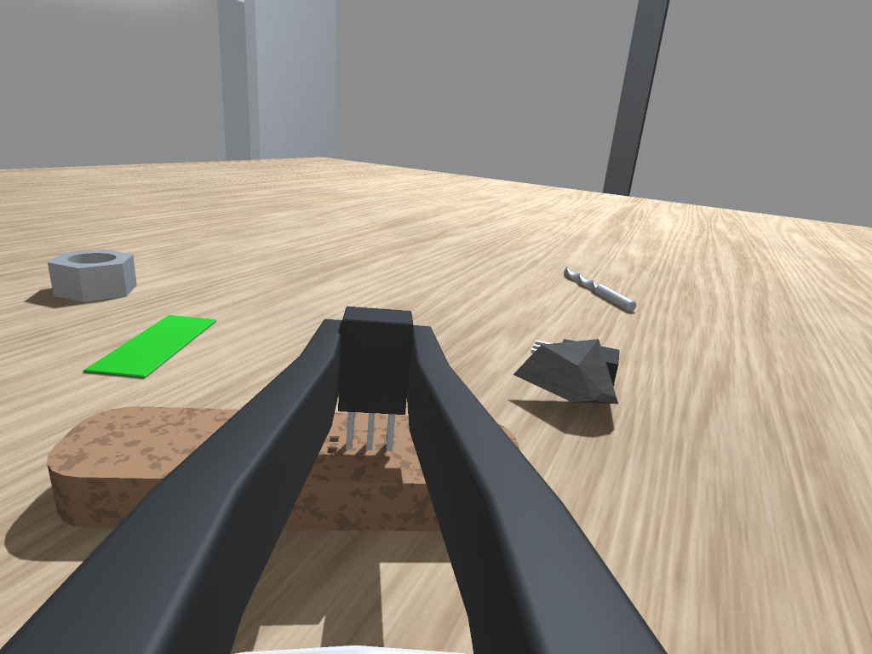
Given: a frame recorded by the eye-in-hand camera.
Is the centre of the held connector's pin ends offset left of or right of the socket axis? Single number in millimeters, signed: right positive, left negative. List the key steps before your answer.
Tip at (369, 443), socket at (313, 443)
Gap along the axis ≈ 1.7 mm
Pushed straight in, it lands at (369, 449)
Its miss has a component of 56.6 px right
Scale that way ≈ 3.92 px/mm
Offset = 56.6 / 3.92 = 14.4 mm
Answer: 14.4

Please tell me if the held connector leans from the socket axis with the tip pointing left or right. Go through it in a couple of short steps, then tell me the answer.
Tip at (369, 443)
30 mm back along its center line: (377, 333)
If it were straight, that would be at (374, 336)
The difference has a component of 3.4 px right
At about 4.19 px/mm, that's 3.4 / 4.19 = 0.8 mm
Its back end leans asin(0.8 / 30) = 2° that way, so its tip points left
Answer: Left

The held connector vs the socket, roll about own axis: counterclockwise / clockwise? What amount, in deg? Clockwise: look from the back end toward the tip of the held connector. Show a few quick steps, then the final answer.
Across its tip, its midline runs from (346, 442) to (392, 444)
Matched to the socket, that would run from (346, 442) to (392, 444)
So it's rolled about 0°
Answer: 0°

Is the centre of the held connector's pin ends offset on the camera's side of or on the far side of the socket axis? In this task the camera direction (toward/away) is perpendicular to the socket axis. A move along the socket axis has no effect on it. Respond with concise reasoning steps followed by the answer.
Tip at (369, 443), socket at (313, 443)
Gap along the axis ≈ 1.7 mm
Pushed straight in, it lands at (369, 449)
Its miss has a component of 6.2 px towards the camera
Scale that way ≈ 2.21 px/mm
Offset = 6.2 / 2.21 = 2.8 mm
Answer: Camera's side

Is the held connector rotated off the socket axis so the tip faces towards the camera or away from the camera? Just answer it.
Towards

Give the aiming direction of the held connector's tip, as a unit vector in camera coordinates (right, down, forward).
[-0.10, 0.95, 0.30]
